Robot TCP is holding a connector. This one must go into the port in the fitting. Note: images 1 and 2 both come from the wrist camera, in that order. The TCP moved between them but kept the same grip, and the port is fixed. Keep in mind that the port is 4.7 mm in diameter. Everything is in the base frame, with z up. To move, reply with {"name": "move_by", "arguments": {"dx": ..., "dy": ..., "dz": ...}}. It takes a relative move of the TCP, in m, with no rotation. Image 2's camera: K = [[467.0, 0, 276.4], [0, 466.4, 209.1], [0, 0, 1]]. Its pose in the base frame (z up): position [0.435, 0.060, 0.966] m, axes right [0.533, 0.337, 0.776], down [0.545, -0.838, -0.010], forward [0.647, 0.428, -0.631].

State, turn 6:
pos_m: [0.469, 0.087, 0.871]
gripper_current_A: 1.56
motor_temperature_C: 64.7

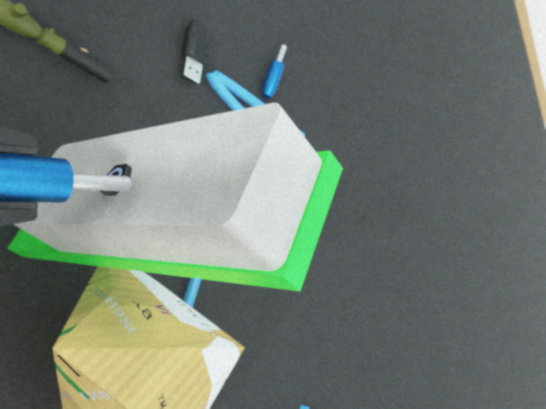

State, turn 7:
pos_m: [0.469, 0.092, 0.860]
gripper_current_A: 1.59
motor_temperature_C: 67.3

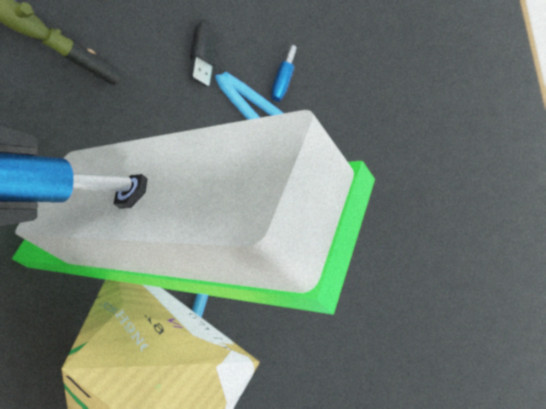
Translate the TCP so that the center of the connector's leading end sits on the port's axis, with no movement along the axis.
{"name": "move_by", "arguments": {"dx": 0.000, "dy": -0.001, "dz": -0.001}}
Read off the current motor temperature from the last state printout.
67.3 C
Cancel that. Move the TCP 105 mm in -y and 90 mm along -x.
{"name": "move_by", "arguments": {"dx": -0.090, "dy": -0.105, "dz": 0.000}}
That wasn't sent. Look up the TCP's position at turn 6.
[0.469, 0.087, 0.871]
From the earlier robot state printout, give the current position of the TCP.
[0.469, 0.092, 0.860]
